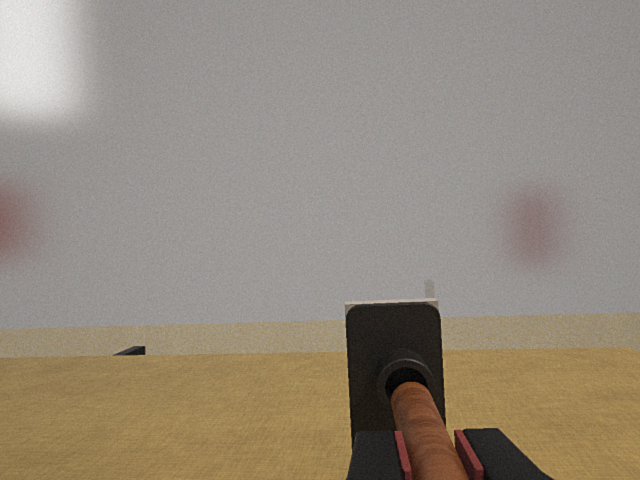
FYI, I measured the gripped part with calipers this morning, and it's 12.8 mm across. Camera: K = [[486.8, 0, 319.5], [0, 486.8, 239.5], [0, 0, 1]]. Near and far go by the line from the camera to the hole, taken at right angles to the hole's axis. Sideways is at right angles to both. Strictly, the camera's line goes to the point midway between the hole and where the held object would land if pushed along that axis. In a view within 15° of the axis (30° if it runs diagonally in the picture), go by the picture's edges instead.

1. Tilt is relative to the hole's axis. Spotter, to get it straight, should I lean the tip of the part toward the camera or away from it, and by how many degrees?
Away from the camera, 3°
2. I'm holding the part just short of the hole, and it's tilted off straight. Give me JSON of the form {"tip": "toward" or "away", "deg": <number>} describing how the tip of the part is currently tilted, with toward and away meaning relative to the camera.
{"tip": "toward", "deg": 3}
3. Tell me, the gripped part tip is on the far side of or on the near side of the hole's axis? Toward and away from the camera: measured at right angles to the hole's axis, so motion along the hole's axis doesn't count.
far side
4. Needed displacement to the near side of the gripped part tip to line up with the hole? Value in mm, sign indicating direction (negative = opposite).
3.2
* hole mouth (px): (406, 388)
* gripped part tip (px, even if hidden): (410, 399)
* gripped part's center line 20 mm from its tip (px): (419, 426)
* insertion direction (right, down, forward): [0.07, 0.00, 1.00]
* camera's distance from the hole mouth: 16.7 cm
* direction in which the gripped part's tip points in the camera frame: [0.06, -0.04, 1.00]
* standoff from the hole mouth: 2.1 mm
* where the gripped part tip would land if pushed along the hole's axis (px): (410, 397)
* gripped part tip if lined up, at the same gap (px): (407, 390)
